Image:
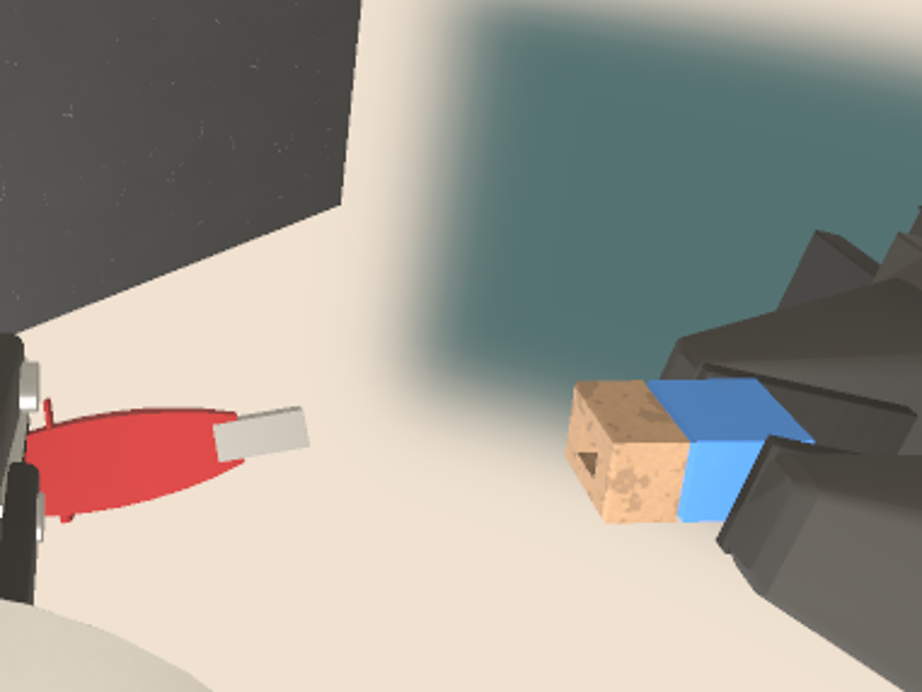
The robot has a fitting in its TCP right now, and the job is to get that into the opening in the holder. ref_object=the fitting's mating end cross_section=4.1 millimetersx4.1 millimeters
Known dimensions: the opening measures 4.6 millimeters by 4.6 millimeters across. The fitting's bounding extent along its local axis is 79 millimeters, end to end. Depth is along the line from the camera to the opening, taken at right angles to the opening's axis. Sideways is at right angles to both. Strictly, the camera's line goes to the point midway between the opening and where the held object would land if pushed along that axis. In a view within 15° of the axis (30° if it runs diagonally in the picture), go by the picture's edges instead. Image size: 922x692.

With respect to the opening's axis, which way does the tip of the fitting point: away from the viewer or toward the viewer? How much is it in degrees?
6° toward

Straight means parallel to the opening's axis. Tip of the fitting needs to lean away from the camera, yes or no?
Yes

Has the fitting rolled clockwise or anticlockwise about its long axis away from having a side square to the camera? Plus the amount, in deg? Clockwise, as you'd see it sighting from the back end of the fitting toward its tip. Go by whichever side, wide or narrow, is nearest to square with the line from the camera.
Unclear from this view: somewhere between 24° clockwise and 7° anticlockwise. I'd look again from closer, or from another side.

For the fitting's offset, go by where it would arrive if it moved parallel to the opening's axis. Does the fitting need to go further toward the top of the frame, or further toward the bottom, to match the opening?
Further toward the bottom

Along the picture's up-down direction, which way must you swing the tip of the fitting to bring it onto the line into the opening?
Downward

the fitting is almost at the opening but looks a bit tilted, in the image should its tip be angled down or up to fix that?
its tip should be angled down.

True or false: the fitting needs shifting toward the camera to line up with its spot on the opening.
False

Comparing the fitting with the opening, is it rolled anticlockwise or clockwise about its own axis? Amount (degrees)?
Hard to tell from this view: probably between 11° anticlockwise and 42° anticlockwise. A closer look or another angle would help.

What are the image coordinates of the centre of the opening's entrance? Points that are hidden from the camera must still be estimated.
(587, 450)

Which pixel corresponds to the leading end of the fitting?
(305, 425)

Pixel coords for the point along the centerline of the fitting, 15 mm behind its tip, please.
(180, 447)

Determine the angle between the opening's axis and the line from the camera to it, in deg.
67

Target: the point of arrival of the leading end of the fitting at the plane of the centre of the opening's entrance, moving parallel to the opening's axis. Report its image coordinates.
(597, 420)

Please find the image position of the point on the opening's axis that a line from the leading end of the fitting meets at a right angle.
(301, 455)
